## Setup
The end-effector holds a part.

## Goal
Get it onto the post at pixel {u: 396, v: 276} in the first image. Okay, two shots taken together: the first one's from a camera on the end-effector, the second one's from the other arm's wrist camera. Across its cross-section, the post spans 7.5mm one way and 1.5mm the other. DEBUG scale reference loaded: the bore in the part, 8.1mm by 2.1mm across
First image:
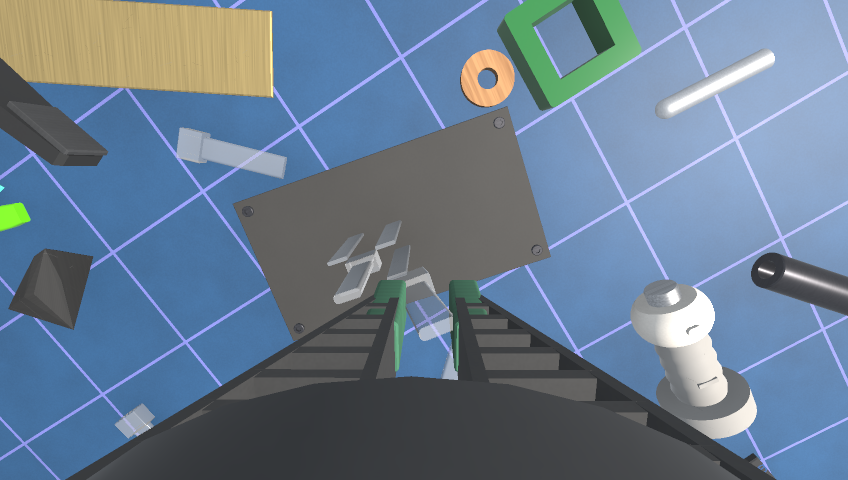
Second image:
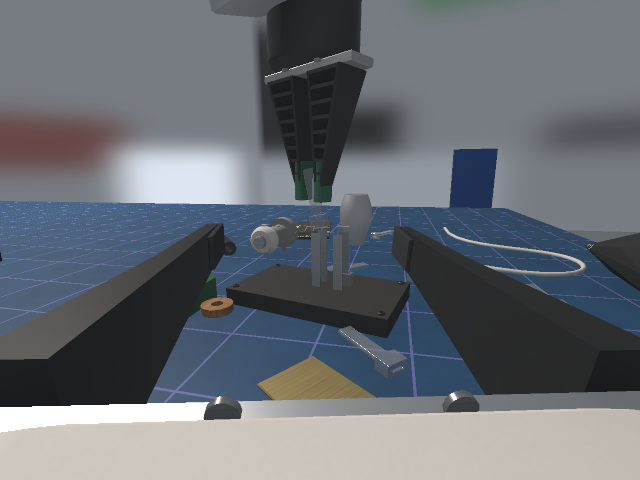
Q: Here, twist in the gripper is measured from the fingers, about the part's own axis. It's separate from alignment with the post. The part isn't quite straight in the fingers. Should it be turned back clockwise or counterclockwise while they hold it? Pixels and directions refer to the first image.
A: It should be turned back clockwise, 18 degrees.

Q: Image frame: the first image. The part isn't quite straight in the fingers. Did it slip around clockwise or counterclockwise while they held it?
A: It slipped around counterclockwise, 18 degrees.

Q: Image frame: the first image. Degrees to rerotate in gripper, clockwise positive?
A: +18°

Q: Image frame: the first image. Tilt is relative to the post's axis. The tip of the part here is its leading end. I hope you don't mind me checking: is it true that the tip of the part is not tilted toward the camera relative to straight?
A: Yes

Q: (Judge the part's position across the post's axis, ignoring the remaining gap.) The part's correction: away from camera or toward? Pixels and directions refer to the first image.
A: Toward the camera.

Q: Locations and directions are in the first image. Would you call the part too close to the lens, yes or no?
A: No

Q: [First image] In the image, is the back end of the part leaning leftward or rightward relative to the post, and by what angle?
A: Rightward, 10°

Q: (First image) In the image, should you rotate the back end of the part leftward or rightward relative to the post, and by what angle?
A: Leftward, 10°

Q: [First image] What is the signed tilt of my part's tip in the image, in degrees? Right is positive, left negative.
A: -10°

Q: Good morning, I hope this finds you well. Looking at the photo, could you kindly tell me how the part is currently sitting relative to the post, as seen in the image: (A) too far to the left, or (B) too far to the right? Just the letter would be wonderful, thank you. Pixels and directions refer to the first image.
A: B
